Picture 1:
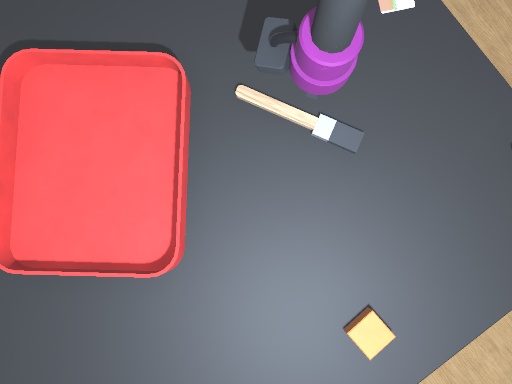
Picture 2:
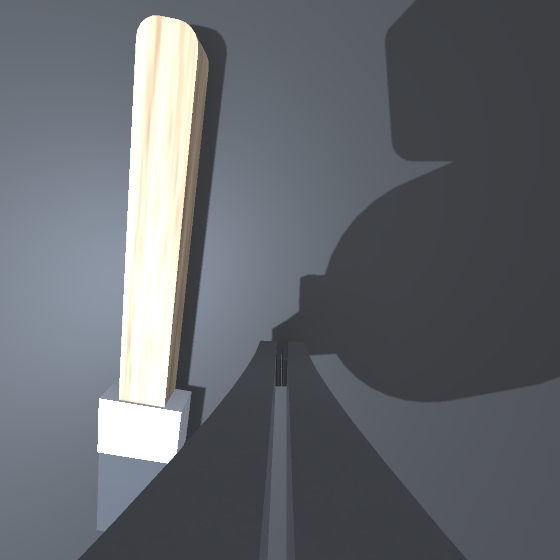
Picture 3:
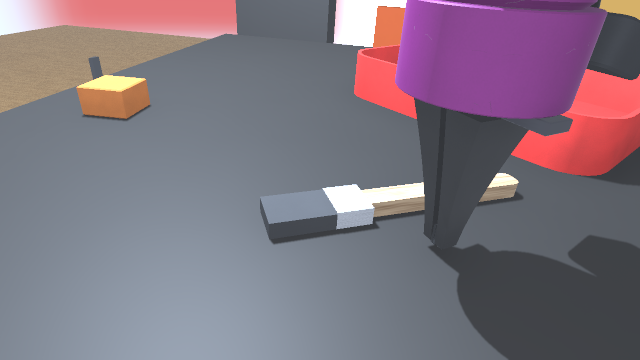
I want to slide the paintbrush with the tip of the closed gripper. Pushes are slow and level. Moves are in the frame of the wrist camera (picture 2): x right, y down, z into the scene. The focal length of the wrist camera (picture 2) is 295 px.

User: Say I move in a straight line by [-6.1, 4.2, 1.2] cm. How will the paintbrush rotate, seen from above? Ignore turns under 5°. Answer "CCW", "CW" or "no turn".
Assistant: CW

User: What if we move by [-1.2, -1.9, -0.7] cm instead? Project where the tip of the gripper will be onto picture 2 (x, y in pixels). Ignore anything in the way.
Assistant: [248, 307]
